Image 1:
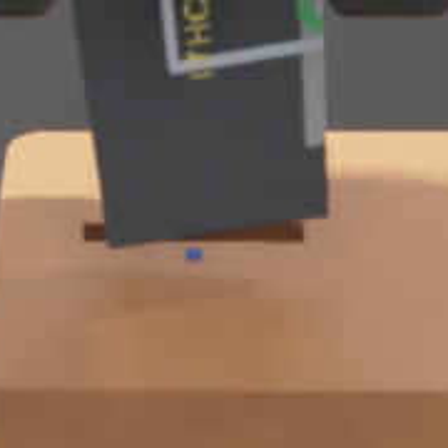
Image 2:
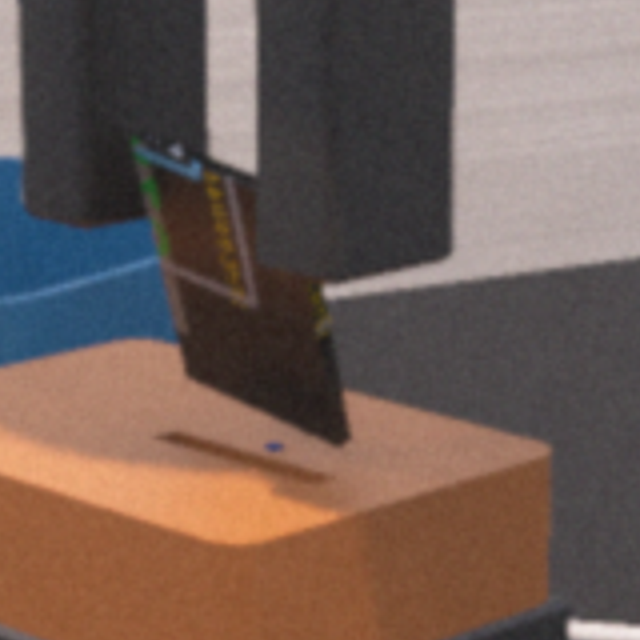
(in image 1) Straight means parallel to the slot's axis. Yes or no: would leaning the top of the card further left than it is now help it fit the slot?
no

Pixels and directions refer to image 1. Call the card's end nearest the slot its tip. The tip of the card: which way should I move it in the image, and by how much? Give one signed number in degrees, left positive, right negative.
9.8°

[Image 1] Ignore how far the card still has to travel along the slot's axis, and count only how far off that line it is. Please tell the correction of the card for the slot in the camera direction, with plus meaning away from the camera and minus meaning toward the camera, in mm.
+5.8 mm

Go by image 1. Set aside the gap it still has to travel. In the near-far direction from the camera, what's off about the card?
It's too near the camera.

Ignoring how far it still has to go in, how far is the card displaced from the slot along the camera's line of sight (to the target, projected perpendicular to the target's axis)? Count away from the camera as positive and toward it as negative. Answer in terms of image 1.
-5.8 mm

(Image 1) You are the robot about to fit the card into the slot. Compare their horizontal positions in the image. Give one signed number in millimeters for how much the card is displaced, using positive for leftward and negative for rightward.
-2.7 mm

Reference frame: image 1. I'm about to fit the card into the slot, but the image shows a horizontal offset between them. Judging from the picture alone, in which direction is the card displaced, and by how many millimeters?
Right, 2.7 mm.

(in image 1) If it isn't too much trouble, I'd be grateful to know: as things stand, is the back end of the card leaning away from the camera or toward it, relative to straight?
Away

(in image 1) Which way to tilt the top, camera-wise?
Toward the camera.
